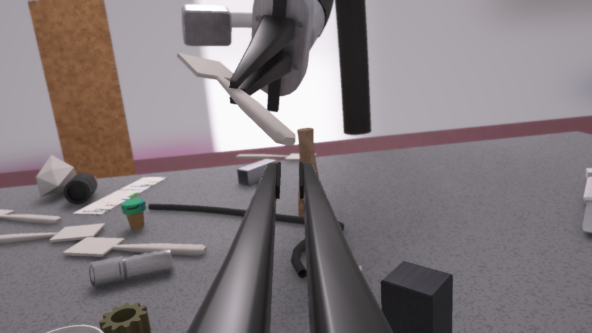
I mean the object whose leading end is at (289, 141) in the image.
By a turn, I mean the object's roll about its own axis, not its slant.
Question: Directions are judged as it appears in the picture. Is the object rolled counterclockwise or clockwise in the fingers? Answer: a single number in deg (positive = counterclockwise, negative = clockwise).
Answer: -16

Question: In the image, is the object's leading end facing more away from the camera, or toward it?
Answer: Toward
